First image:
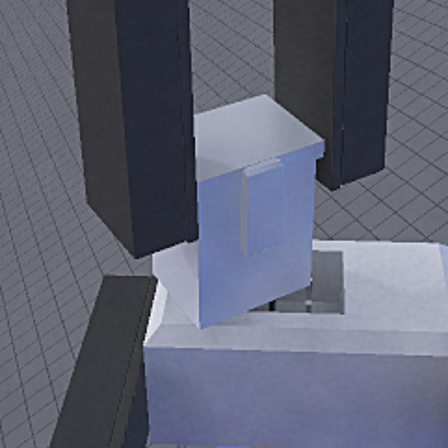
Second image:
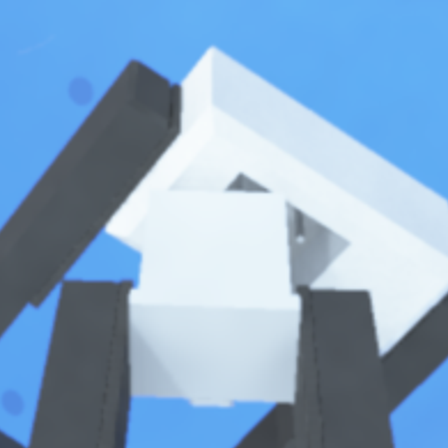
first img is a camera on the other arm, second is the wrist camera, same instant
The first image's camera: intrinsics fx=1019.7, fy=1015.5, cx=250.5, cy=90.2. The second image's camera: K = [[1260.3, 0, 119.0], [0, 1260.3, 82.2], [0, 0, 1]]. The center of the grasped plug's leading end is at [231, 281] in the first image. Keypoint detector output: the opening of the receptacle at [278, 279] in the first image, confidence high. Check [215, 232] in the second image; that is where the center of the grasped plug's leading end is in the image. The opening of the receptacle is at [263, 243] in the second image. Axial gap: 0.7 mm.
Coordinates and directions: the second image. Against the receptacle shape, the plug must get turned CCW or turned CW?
CW

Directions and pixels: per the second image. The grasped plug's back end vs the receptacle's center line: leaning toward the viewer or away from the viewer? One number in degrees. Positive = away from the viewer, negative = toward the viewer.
+3

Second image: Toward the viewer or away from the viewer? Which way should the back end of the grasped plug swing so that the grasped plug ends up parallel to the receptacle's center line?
Toward

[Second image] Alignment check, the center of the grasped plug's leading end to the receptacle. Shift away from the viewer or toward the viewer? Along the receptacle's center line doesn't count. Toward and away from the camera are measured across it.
Away

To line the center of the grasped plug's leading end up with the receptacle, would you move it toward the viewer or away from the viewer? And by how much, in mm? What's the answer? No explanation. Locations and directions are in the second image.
2.0 mm away

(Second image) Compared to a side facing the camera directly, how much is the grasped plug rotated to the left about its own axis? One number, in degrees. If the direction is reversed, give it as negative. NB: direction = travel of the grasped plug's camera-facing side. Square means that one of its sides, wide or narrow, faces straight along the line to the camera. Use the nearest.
0

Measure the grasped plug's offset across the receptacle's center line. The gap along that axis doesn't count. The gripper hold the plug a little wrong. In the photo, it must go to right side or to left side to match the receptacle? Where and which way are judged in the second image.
Right side

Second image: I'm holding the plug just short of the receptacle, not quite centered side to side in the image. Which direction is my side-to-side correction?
Rightward.
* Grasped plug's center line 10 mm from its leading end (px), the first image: [230, 209]
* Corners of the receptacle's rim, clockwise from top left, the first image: [217, 247], [343, 251], [345, 314], [208, 310]
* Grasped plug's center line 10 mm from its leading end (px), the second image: [214, 290]
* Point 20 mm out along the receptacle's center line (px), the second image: [269, 363]
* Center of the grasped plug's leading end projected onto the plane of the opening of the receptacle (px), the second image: [215, 228]
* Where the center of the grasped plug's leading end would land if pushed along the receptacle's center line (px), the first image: [231, 286]
